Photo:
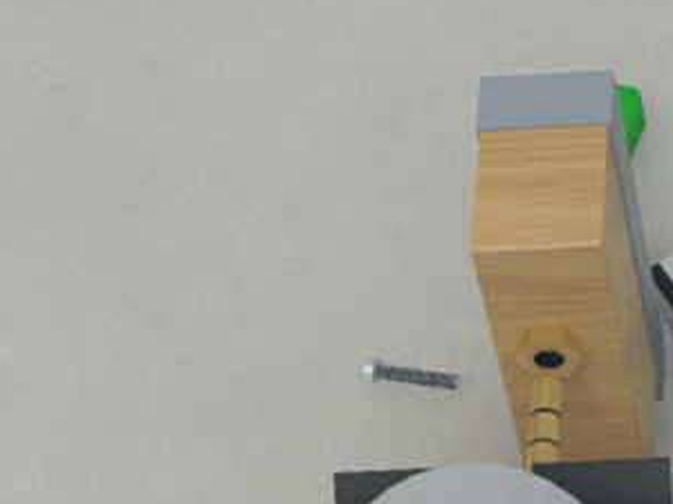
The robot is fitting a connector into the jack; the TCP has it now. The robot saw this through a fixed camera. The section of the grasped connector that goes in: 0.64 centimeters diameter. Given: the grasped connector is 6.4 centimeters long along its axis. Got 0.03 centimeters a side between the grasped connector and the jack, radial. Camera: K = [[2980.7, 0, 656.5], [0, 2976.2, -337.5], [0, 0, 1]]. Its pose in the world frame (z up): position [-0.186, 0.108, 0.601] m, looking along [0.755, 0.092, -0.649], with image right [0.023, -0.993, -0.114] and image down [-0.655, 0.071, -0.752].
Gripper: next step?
It's lined up and straight, so slide it straight in.
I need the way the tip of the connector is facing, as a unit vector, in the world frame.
[1.00, 0.00, 0.00]
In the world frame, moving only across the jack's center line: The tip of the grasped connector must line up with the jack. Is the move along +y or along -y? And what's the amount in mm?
0 mm
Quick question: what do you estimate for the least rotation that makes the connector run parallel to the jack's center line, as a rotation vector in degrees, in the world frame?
[0, 0, 0]
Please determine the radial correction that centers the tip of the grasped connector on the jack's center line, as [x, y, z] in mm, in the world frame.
[0.0, 0.0, -0.1]
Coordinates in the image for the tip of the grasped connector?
(547, 381)
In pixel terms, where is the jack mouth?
(549, 359)
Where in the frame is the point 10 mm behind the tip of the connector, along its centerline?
(545, 420)
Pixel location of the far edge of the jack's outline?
(548, 369)
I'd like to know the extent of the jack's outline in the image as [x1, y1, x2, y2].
[533, 350, 564, 369]
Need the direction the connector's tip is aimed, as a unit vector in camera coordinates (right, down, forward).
[0.02, -0.66, 0.76]
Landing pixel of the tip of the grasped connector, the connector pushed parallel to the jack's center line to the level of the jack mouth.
(548, 359)
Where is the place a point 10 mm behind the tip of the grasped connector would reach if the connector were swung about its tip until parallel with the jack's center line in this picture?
(545, 420)
